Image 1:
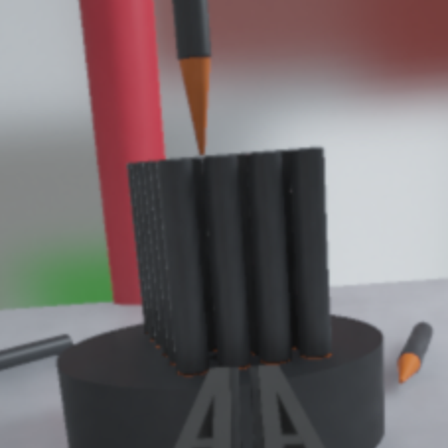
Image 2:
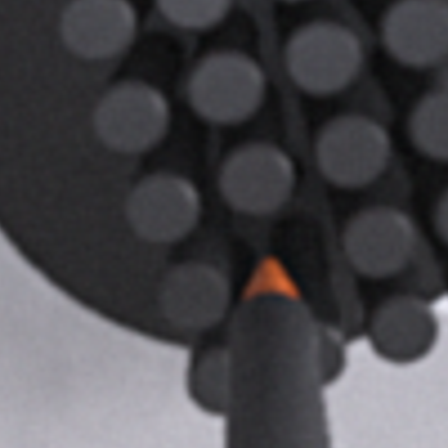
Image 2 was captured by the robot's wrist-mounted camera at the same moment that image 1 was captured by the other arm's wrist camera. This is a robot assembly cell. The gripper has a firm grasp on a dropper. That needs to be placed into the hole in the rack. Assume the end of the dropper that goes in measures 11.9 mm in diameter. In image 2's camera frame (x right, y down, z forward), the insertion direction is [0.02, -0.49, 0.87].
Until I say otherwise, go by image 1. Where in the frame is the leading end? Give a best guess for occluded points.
(202, 154)
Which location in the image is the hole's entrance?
(224, 356)
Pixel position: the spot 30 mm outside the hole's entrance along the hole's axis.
(218, 284)
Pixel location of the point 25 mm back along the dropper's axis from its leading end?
(196, 85)
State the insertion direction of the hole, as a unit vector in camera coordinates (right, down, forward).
[0.08, 0.95, 0.31]
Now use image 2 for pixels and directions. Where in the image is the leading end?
(268, 265)
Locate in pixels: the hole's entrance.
(275, 172)
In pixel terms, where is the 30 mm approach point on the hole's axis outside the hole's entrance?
(278, 203)
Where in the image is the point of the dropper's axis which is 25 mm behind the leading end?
(271, 310)
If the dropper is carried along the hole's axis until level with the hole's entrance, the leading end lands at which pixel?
(263, 166)
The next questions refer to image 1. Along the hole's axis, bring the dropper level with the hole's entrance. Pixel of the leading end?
(218, 356)
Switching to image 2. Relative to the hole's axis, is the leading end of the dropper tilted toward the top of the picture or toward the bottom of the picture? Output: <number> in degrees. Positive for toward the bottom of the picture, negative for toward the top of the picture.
0
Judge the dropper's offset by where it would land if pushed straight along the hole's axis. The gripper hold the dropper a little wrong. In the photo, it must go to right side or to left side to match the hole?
Right side
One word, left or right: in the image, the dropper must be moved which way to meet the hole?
right
